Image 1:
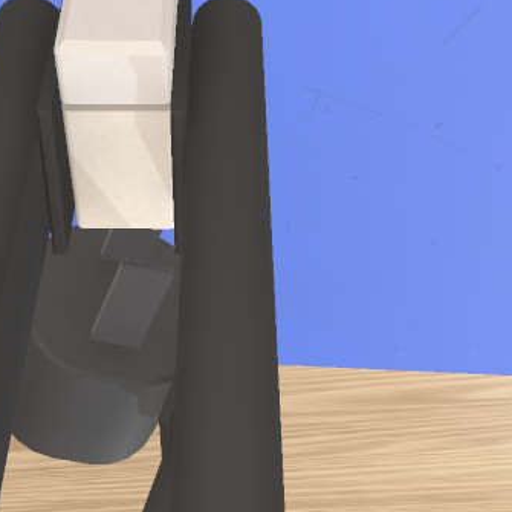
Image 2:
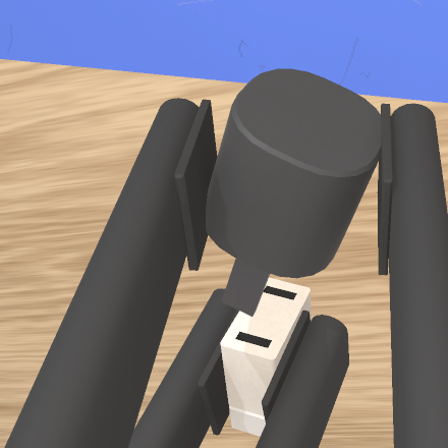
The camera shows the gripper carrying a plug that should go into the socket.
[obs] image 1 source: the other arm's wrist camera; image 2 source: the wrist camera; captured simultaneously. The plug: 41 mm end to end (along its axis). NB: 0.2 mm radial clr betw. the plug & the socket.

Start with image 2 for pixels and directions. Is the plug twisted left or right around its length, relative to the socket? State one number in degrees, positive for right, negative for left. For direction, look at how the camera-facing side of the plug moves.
1
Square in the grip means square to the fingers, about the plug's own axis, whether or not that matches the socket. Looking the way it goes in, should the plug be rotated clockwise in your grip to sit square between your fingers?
No
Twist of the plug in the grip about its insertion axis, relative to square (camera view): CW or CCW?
CW
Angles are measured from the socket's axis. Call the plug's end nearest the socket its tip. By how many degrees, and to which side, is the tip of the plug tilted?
17° to the left
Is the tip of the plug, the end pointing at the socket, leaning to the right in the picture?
No
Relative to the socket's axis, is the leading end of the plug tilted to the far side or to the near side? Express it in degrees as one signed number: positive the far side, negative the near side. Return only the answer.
6
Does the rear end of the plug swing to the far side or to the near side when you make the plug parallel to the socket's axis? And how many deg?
6° to the far side
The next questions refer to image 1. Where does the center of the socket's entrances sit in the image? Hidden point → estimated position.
(133, 165)
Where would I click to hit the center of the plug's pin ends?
(152, 223)
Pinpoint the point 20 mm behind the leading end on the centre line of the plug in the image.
(114, 309)
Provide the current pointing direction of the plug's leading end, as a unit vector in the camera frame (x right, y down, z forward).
[0.30, -0.68, -0.67]
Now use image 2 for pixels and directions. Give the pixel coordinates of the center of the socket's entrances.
(267, 315)
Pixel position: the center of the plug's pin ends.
(252, 284)
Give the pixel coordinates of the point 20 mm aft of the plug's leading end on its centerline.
(279, 210)
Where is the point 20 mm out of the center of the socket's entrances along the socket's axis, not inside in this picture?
(261, 239)
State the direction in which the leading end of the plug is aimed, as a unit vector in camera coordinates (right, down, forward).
[-0.32, 0.75, 0.58]
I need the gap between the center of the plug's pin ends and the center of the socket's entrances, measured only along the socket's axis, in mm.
9.1
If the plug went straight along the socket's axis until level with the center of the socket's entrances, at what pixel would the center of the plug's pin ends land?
(255, 317)
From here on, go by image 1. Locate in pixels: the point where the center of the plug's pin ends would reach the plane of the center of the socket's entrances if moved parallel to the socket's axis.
(149, 173)
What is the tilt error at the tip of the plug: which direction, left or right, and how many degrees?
Right, 17°
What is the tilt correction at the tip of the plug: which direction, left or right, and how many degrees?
Left, 17°
